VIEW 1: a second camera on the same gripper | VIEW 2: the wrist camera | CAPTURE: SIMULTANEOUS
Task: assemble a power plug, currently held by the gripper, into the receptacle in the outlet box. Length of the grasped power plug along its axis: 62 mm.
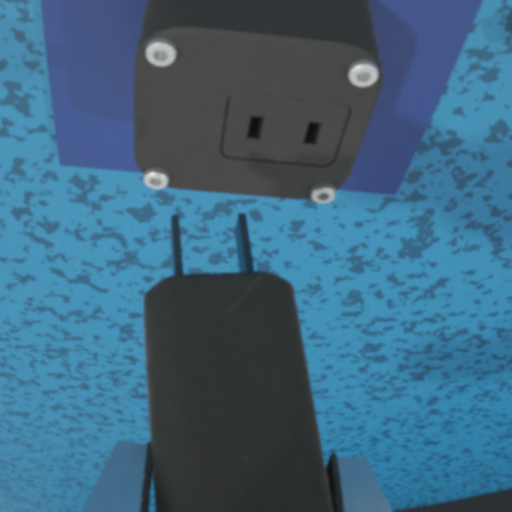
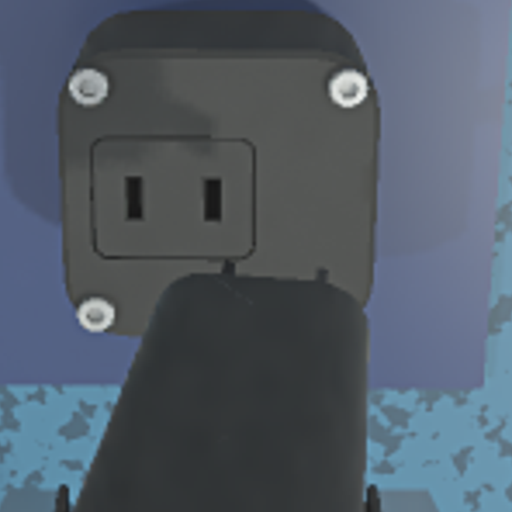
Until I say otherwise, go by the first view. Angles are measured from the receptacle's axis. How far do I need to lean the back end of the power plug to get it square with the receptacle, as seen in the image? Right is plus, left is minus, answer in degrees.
-7.9°
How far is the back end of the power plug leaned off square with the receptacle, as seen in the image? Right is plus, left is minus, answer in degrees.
7.9°
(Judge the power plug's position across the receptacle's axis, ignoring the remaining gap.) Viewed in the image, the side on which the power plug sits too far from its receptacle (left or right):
Left
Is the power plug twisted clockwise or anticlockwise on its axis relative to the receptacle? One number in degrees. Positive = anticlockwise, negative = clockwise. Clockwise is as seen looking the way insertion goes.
0.0
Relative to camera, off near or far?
Near
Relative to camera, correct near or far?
Far
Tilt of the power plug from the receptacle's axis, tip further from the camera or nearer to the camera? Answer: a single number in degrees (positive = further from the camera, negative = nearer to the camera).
-0.6
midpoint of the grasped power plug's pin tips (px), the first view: (207, 222)
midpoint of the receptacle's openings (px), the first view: (283, 131)
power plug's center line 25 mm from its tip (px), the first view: (220, 340)
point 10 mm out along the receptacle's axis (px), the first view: (284, 166)
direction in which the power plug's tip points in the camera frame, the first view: [-0.12, -0.77, 0.62]
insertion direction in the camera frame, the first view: [0.02, -0.77, 0.64]
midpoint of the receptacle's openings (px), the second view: (173, 199)
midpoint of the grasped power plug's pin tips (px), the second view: (275, 284)
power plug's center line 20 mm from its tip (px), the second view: (258, 367)
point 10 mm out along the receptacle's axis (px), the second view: (169, 227)
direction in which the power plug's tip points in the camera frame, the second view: [0.15, -0.26, 0.95]
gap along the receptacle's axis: 26.3 mm
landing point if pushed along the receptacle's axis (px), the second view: (269, 204)
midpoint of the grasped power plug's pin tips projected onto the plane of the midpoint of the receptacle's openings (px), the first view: (213, 122)
